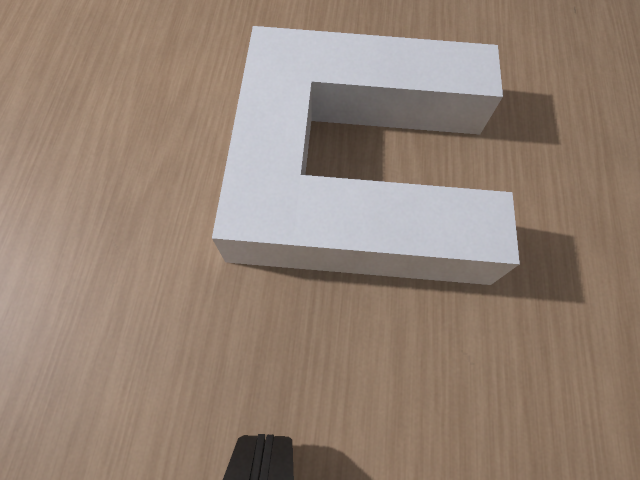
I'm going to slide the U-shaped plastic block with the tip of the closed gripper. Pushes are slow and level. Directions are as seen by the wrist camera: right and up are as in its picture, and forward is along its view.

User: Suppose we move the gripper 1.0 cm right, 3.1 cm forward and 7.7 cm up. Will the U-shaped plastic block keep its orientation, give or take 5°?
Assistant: No
